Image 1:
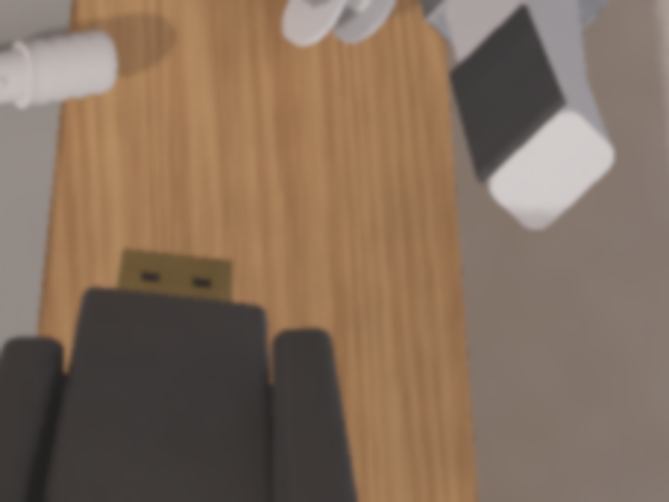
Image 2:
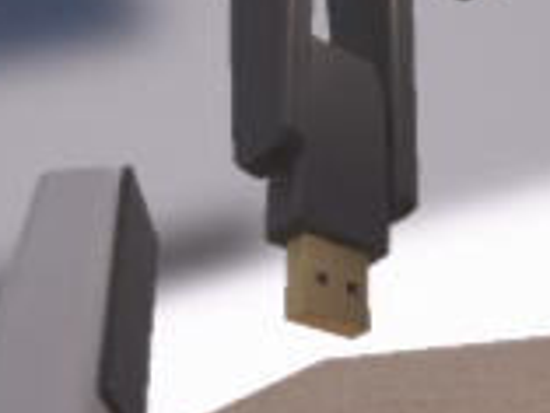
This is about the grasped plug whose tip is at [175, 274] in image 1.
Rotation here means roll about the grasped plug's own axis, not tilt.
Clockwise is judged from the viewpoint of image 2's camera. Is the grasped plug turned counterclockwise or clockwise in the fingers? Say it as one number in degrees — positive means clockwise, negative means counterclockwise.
-9

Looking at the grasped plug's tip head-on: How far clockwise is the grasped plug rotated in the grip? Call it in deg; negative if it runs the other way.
-9
